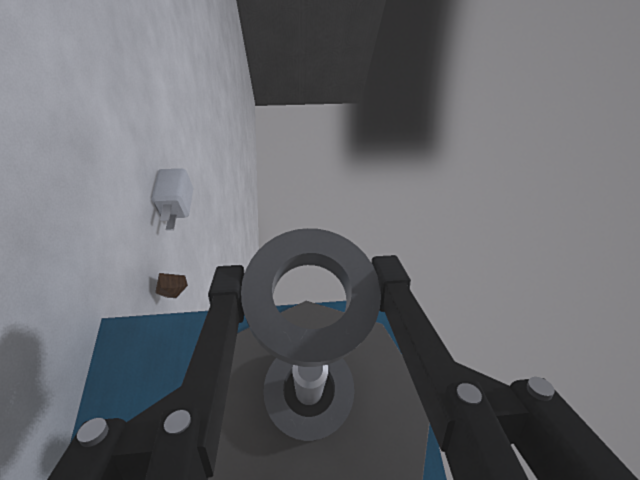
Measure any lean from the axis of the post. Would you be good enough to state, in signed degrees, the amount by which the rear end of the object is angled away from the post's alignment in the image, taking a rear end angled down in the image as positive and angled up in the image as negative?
+4°
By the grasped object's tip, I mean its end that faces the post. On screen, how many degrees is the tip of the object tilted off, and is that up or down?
4°, up
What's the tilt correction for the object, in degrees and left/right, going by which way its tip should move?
4° right
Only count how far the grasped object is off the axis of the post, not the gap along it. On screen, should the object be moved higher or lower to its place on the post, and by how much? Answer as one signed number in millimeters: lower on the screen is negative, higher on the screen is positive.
-18.0 mm
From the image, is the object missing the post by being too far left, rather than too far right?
Yes
